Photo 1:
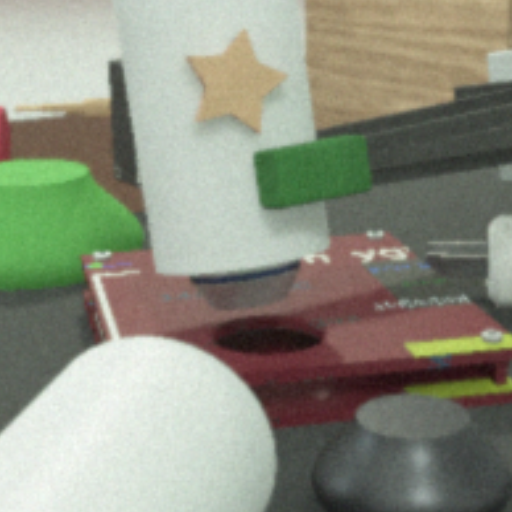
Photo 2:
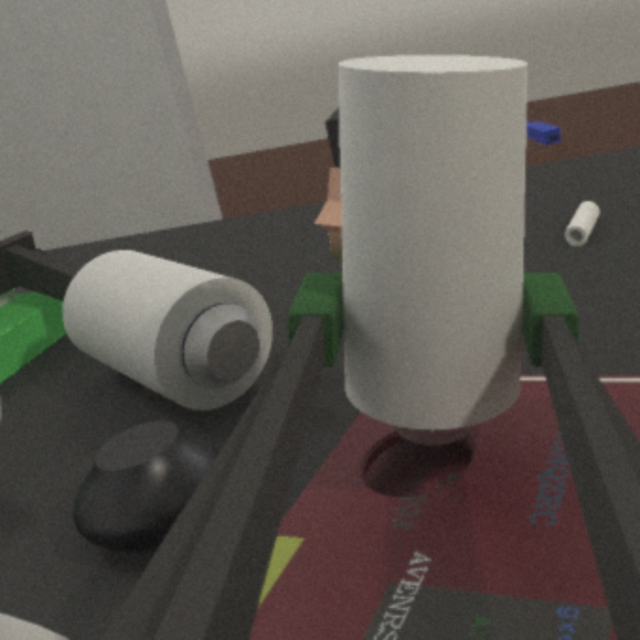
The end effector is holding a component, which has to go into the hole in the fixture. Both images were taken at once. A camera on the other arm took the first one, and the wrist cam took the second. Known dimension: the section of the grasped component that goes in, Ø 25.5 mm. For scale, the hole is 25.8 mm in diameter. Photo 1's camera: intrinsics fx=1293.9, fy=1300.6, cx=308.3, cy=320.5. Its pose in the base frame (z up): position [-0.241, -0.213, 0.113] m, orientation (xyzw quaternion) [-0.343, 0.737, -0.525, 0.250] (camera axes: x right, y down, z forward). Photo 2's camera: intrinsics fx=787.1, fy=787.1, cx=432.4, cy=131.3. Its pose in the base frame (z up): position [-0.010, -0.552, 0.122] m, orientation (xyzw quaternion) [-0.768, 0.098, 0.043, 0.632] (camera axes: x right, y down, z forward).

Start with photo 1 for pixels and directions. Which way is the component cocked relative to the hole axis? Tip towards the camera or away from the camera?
Towards
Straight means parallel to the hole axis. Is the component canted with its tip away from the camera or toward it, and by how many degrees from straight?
Tip toward the camera, 9°
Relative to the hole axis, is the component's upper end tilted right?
No
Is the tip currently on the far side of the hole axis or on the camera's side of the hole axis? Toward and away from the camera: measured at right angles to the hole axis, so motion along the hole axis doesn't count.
Far side
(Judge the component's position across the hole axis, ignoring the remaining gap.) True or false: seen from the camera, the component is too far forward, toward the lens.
False
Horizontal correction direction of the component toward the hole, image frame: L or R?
R
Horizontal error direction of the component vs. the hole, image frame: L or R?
L
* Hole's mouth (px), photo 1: (268, 333)
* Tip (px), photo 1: (249, 301)
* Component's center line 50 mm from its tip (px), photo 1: (217, 82)
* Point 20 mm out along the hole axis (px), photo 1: (266, 249)
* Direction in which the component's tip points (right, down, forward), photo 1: [0.14, 0.97, 0.18]
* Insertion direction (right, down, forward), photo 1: [0.01, 0.95, 0.32]
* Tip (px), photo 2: (432, 423)
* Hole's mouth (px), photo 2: (417, 457)
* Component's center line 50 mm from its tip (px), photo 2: (432, 216)
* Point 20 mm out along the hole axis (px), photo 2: (400, 380)
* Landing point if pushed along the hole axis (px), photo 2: (438, 449)
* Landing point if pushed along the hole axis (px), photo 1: (250, 329)
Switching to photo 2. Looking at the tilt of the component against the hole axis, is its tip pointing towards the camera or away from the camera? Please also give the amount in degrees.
0°
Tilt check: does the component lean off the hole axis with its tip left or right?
Left
